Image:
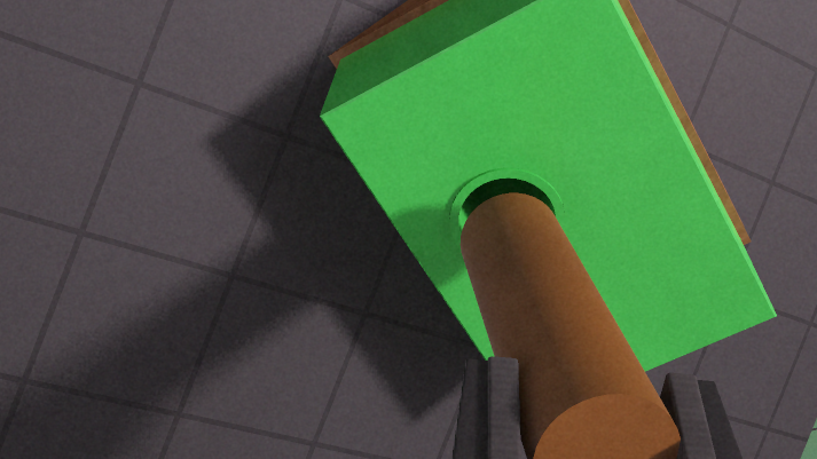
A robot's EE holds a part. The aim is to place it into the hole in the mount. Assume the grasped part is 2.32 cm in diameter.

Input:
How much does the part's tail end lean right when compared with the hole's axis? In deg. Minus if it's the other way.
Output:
9

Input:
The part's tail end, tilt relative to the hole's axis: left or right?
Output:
Right

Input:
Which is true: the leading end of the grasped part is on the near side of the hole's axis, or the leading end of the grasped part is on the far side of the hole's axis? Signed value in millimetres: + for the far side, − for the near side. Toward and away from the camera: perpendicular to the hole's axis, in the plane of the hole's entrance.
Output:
-2

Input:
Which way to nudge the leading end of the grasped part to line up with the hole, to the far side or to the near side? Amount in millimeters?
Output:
Far side, 2 mm

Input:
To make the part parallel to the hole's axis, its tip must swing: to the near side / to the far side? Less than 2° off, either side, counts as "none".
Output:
Near side

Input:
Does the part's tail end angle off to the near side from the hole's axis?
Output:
Yes

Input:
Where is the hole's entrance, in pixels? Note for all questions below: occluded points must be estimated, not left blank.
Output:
(507, 221)

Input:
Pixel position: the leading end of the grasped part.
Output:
(510, 239)

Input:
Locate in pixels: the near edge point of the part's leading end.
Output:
(506, 193)

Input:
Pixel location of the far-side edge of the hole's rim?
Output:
(509, 262)

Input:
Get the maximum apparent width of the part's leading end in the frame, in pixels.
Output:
101 px

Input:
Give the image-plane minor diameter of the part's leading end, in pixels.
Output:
90 px

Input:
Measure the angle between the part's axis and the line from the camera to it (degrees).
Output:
27°

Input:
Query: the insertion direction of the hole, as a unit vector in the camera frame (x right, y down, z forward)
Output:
[0.03, -0.43, 0.90]

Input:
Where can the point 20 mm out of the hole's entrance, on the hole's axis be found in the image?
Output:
(509, 265)

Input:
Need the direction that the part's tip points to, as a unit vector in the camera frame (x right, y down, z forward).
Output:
[-0.12, -0.33, 0.94]

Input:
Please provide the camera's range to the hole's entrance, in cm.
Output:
23.7 cm

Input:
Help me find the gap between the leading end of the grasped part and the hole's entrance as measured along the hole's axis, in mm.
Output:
12 mm

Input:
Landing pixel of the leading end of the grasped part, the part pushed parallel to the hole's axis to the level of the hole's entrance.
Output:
(508, 214)

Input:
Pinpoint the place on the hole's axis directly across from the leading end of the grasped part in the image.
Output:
(508, 247)
